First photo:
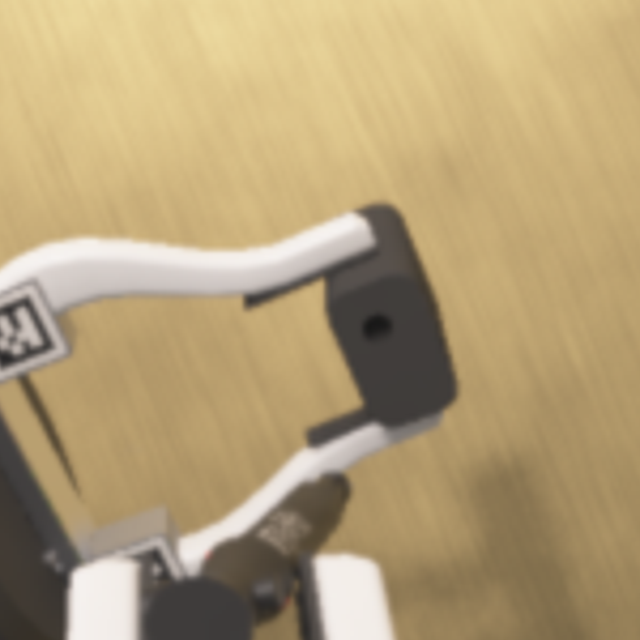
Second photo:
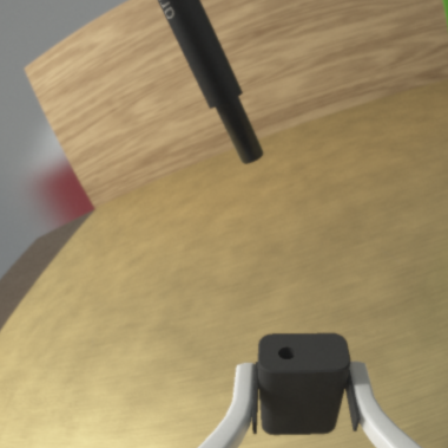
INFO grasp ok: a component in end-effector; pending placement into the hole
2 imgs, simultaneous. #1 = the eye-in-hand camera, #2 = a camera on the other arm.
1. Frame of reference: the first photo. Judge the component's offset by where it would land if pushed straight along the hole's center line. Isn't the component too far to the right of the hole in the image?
No
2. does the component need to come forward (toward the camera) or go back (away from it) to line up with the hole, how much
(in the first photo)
back, 6.2 mm
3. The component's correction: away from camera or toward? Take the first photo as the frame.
Away from the camera.
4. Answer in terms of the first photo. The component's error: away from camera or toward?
Toward the camera.
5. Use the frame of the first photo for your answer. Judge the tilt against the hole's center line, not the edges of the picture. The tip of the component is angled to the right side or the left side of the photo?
It is angled to the right side.
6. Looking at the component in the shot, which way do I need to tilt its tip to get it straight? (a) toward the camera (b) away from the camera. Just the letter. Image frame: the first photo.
a
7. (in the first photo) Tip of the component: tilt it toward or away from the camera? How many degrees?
Toward, 21°
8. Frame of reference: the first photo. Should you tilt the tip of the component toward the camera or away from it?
toward
